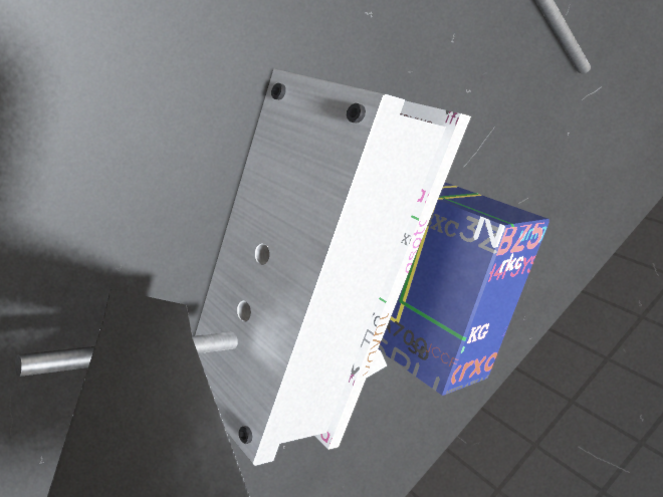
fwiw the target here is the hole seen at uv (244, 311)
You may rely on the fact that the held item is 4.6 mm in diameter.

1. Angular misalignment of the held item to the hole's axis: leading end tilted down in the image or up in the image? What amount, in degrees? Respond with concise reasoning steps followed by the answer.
Leading end at (232, 340)
50 mm back along its center line: (59, 360)
If it were straight, that would be at (59, 355)
The difference has a component of 5.0 px down in the image
At about 4.6 px/mm, that's 5.0 / 4.6 = 1.1 mm
Its tail end leans asin(1.1 / 50) = 1° that way, so its leading end points up in the image
Answer: up, 1°
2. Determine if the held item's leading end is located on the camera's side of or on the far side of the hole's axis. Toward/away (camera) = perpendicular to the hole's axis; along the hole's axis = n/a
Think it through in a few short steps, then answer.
Leading end at (232, 340), hole at (244, 311)
Gap along the axis ≈ 3.7 mm
Pushed straight in, it lands at (242, 339)
Its miss has a component of 4.4 px away from the camera
Scale that way ≈ 2.33 px/mm
Offset = 4.4 / 2.33 = 1.9 mm
Answer: far side
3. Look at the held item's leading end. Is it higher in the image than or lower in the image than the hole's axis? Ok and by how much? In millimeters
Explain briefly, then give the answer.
Leading end at (232, 340), hole at (244, 311)
Gap along the axis ≈ 3.7 mm
Pushed straight in, it lands at (242, 339)
Its miss has a component of 28.1 px down in the image
Scale that way ≈ 3.67 px/mm
Offset = 28.1 / 3.67 = 7.7 mm
Answer: lower, 7.7 mm
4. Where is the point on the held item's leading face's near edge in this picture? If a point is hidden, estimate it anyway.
(237, 340)
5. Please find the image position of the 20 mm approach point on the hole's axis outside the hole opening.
(185, 314)
